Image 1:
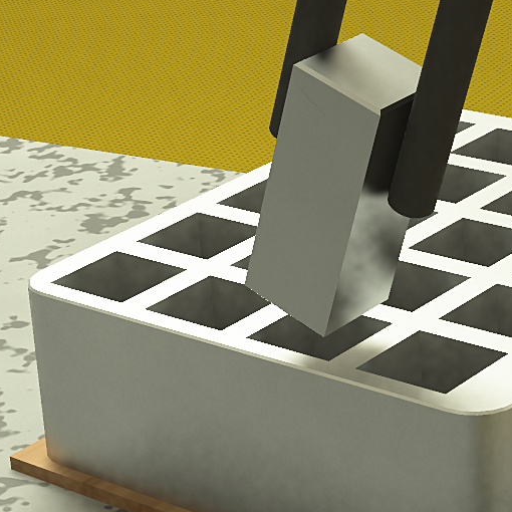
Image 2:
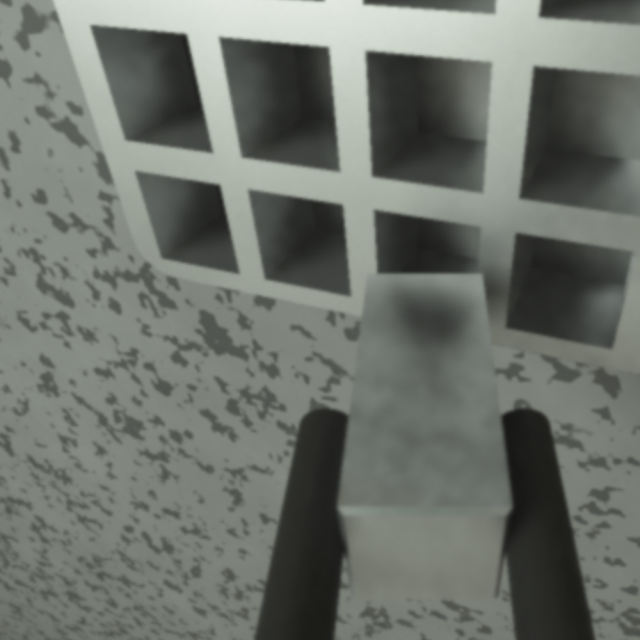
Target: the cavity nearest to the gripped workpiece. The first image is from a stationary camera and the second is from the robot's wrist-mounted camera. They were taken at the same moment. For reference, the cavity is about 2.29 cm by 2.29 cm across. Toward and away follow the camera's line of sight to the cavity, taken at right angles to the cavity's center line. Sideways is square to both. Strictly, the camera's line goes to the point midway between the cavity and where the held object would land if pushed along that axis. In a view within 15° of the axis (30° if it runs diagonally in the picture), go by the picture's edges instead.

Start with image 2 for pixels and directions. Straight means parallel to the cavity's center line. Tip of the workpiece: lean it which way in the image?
Right

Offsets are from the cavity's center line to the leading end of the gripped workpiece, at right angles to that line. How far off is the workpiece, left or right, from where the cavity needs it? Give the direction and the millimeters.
5.5 mm right

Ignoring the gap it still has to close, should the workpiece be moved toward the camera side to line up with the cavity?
Yes

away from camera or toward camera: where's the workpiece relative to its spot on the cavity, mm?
away from camera, 2.8 mm

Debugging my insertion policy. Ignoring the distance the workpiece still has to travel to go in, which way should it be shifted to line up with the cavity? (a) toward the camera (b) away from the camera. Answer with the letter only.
a
